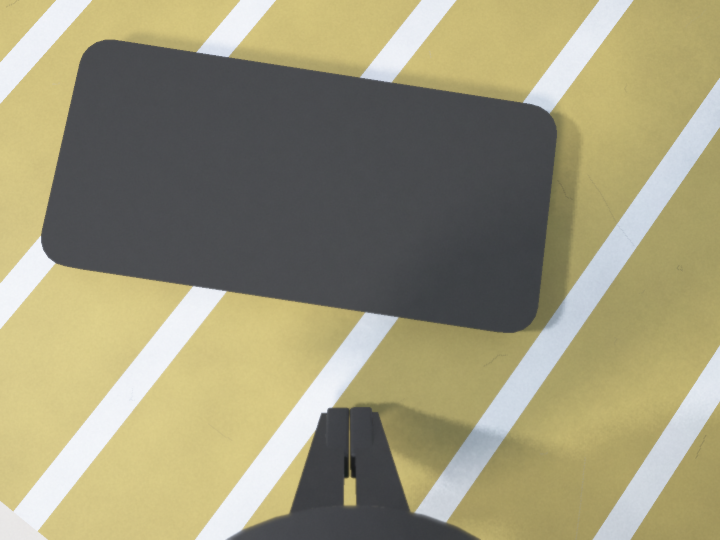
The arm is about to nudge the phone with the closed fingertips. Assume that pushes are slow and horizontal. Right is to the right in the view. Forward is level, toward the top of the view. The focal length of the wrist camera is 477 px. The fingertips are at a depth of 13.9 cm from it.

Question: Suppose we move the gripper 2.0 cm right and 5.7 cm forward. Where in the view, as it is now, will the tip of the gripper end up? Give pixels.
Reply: (416, 224)

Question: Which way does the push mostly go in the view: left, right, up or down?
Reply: up

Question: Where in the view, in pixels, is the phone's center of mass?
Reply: (306, 186)

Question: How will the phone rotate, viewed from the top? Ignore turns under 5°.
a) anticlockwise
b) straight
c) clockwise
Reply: a

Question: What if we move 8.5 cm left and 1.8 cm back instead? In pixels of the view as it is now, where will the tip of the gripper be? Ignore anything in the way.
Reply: (47, 484)

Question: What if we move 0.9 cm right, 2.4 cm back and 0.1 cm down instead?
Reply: (380, 502)
